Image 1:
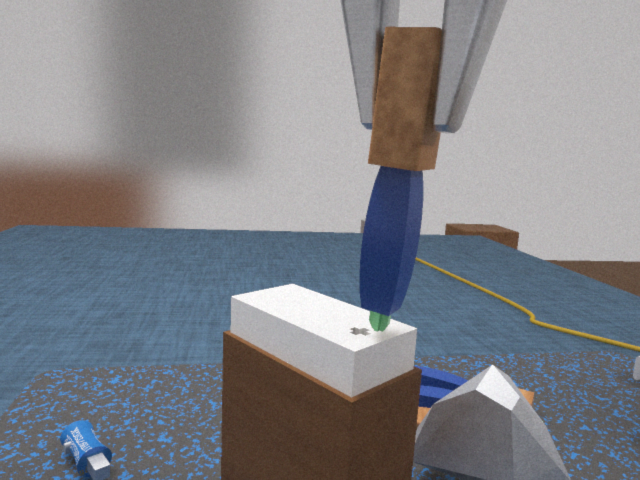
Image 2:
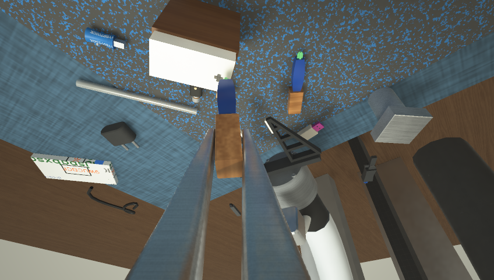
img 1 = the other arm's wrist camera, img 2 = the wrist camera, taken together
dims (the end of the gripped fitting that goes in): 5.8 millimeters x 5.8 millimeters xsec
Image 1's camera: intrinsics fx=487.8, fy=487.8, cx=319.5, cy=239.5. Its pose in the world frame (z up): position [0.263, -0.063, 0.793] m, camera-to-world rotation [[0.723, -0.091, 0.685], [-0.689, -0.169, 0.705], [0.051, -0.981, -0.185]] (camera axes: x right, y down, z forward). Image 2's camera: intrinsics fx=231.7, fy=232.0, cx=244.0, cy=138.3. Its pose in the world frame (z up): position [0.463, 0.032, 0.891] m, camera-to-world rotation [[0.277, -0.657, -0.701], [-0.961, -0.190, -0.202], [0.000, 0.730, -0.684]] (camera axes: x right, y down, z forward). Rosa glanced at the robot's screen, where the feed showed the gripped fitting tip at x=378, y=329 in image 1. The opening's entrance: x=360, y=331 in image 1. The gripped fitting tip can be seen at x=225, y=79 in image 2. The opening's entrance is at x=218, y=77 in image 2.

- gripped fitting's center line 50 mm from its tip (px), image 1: x=403, y=153
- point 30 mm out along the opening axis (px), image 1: x=367, y=230
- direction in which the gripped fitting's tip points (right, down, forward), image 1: [-0.11, 0.96, 0.24]
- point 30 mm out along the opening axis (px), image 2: x=215, y=103
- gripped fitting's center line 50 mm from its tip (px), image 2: x=227, y=127
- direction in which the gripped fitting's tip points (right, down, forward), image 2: [-0.08, -0.74, 0.67]
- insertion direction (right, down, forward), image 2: [0.00, -0.73, 0.68]
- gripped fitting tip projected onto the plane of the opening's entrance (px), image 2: x=226, y=77
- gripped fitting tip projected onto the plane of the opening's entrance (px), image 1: x=377, y=335
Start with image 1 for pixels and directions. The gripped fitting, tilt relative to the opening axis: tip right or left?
left
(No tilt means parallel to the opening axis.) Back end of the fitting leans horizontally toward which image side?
Right
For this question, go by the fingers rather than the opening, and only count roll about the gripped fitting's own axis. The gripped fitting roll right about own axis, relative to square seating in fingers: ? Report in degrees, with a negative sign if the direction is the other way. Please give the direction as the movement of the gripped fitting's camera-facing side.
0.0
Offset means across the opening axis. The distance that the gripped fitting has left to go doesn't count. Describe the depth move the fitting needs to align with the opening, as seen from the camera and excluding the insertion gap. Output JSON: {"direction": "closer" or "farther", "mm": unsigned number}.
{"direction": "farther", "mm": 2.1}
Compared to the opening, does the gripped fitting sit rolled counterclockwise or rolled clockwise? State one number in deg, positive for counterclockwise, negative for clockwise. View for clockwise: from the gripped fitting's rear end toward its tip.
+16.1
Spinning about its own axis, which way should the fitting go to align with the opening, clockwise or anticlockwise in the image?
It should go clockwise.
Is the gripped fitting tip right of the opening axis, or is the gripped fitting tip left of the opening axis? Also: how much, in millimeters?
right, 5.1 mm
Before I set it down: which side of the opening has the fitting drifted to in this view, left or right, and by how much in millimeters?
Right, 5.1 millimeters
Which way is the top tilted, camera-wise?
Toward the camera.
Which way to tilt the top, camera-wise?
Away from the camera.
